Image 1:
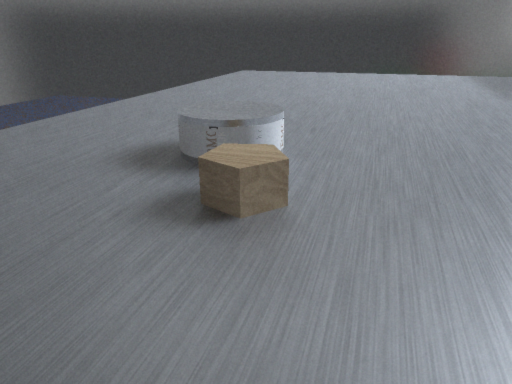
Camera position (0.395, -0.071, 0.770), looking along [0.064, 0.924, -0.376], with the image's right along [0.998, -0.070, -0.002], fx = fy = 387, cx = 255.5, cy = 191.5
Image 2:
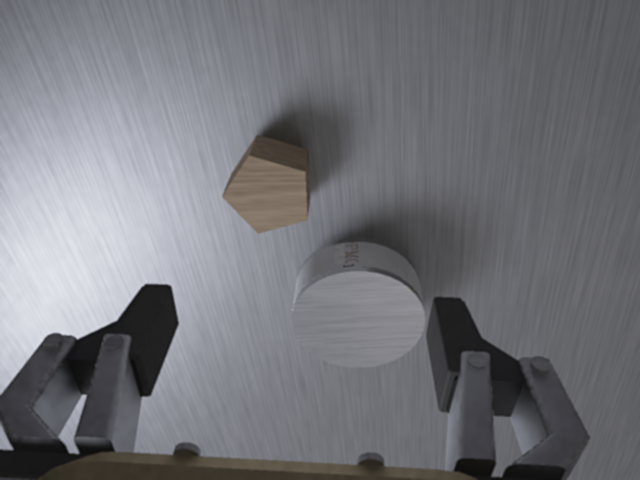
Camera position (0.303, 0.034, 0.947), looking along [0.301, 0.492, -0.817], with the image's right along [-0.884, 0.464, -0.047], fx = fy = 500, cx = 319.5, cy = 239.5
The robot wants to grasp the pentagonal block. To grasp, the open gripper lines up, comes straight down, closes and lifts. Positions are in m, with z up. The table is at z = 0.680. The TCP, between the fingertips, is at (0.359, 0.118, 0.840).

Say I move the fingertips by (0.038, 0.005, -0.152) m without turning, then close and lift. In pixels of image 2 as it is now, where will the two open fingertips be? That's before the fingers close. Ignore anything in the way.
(204, 150) and (334, 155)

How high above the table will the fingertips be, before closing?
0.007 m

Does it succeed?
Yes

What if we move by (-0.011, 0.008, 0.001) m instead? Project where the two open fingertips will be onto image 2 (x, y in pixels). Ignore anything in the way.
(220, 313) and (475, 325)

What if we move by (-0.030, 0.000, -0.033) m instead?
(276, 207) and (501, 217)
